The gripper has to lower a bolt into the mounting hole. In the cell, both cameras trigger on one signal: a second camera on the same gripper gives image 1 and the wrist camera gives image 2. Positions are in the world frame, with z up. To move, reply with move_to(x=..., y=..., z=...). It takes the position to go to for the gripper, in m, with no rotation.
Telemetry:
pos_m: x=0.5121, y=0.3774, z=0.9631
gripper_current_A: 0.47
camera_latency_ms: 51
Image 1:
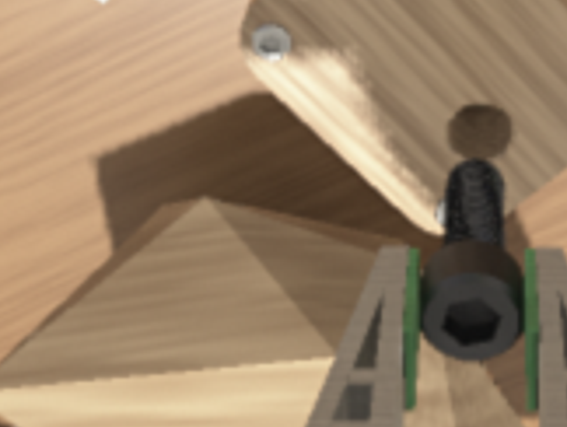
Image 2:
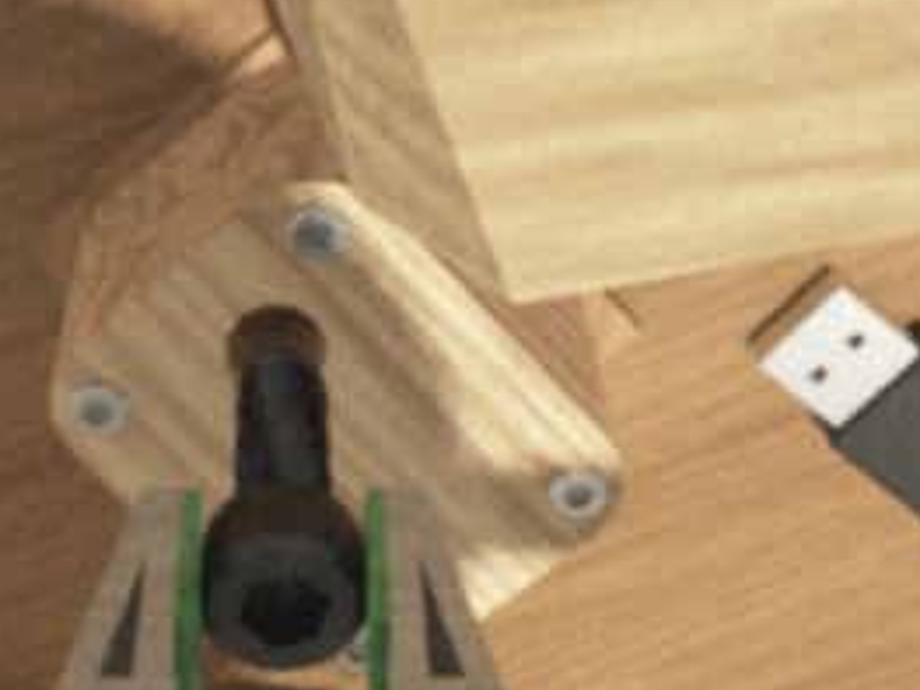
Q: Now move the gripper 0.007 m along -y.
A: move_to(x=0.5121, y=0.3704, z=0.9631)
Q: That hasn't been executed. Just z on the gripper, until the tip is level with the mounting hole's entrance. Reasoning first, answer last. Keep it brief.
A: Now at x=0.5121, y=0.3774, z=0.9631
Move by x=0.0000, y=0.0000, z=-0.0100
x: 0.5121 + 0.0000 = 0.5121
y: 0.3774 + 0.0000 = 0.3774
z: 0.9631 - 0.0100 = 0.9531
Final answer: move_to(x=0.5121, y=0.3774, z=0.9531)
